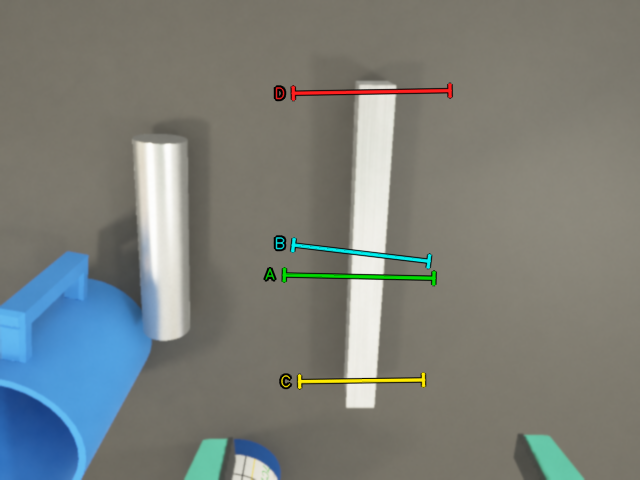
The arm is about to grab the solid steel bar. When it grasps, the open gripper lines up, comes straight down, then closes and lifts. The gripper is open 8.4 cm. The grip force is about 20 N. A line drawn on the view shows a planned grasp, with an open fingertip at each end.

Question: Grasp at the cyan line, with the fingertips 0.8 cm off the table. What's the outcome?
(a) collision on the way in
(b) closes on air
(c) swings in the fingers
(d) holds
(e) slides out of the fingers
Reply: d
